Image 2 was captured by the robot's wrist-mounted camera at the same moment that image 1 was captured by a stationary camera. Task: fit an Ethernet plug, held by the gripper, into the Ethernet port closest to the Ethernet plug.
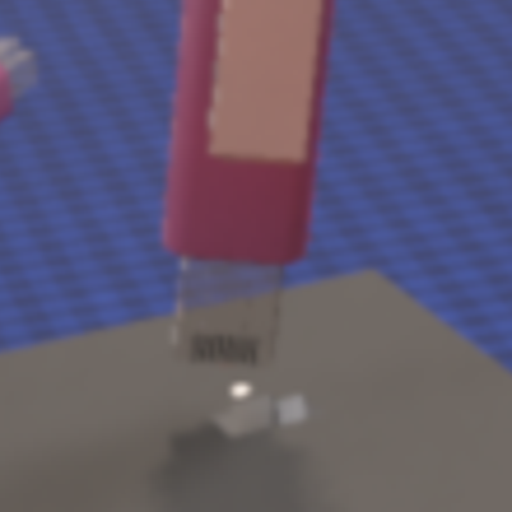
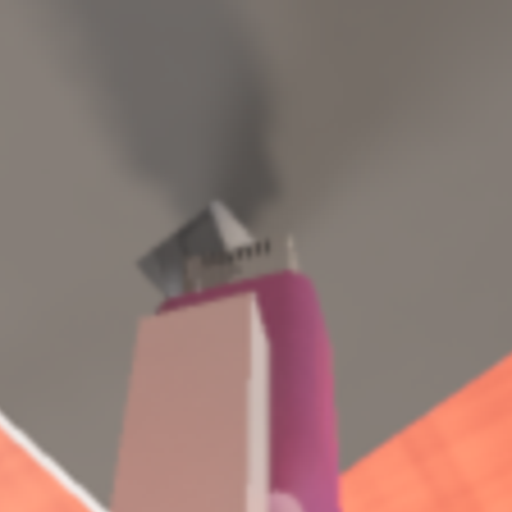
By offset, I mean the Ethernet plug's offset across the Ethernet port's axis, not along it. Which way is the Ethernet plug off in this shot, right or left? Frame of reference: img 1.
It's off to the left.
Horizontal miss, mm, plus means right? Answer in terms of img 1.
-4 mm
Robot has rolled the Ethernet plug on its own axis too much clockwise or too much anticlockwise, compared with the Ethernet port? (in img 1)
clockwise
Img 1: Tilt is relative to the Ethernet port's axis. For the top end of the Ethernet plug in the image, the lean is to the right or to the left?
right
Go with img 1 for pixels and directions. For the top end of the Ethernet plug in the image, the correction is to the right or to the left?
left
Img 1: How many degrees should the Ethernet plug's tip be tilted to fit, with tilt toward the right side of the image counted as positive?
10°
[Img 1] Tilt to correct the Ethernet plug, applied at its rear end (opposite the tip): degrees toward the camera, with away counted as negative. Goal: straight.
-9°
